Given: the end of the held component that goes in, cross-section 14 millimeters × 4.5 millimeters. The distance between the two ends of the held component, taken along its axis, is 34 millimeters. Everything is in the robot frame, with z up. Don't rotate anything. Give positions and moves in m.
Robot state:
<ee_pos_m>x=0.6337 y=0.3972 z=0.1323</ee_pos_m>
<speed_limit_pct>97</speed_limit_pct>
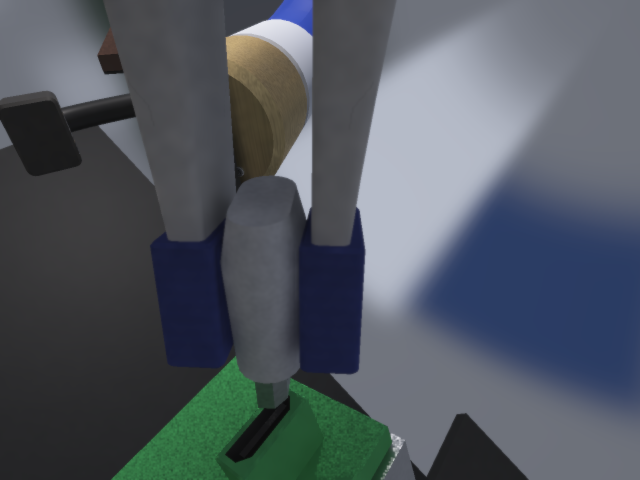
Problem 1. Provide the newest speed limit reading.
97%
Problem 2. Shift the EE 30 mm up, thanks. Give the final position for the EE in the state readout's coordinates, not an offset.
x=0.6337 y=0.3972 z=0.1623
